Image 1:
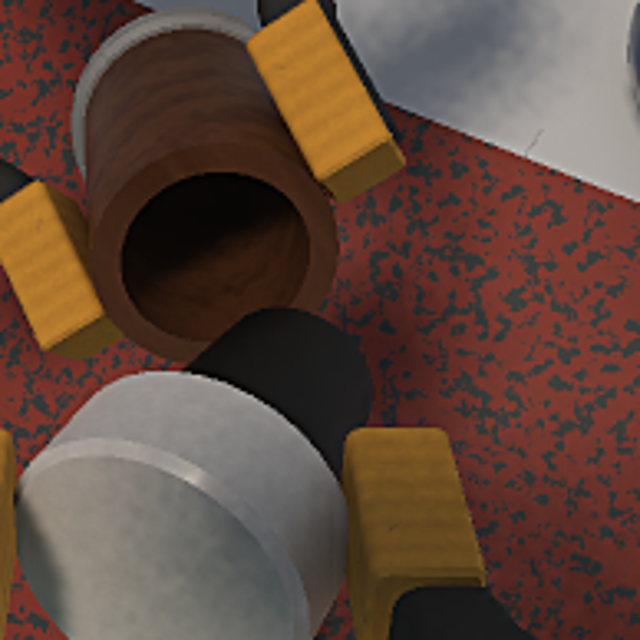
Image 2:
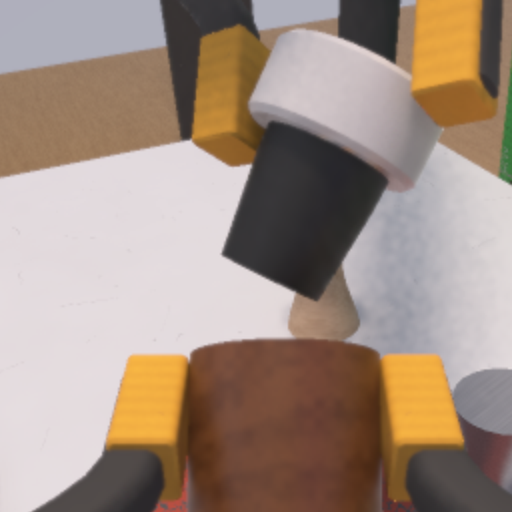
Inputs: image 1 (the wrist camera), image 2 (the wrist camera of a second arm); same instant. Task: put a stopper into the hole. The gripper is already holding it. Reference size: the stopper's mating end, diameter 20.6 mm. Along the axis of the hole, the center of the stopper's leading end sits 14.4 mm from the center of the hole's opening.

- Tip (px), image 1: (294, 380)
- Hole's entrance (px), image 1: (215, 261)
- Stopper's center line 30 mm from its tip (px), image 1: (168, 556)
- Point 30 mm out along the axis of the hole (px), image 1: (251, 422)
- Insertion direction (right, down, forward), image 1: [-0.07, -0.62, 0.78]
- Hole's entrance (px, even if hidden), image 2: (284, 356)
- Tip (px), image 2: (269, 278)
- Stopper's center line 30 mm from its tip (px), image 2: (353, 102)
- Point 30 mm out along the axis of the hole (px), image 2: (284, 161)
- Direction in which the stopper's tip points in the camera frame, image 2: [-0.43, 0.89, 0.15]
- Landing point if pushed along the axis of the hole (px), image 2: (269, 367)
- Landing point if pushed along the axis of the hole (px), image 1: (274, 308)

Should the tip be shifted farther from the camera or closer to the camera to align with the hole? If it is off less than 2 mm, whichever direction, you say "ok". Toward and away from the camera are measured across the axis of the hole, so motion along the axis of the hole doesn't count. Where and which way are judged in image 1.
Closer

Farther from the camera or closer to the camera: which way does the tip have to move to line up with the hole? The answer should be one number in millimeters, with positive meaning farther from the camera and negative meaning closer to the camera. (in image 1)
-8

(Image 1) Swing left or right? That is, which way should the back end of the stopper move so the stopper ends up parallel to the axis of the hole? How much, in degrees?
Right, 30°

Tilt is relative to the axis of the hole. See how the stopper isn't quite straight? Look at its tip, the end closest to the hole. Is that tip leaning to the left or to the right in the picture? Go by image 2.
Left
